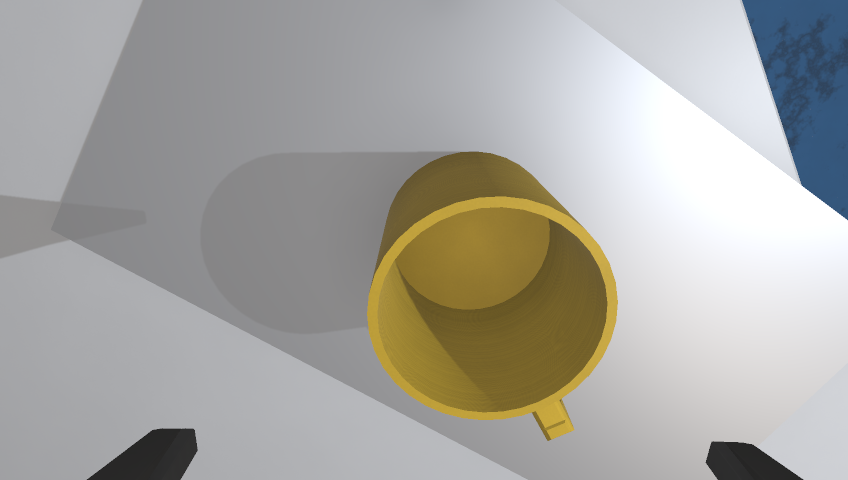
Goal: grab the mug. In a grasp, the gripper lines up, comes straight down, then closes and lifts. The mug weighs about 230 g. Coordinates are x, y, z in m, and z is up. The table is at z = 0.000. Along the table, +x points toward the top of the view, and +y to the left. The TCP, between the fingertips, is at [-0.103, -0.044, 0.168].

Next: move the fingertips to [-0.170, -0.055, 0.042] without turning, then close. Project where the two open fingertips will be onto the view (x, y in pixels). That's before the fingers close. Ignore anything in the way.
[364, 359] and [553, 364]

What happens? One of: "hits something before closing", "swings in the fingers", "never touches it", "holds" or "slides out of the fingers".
holds
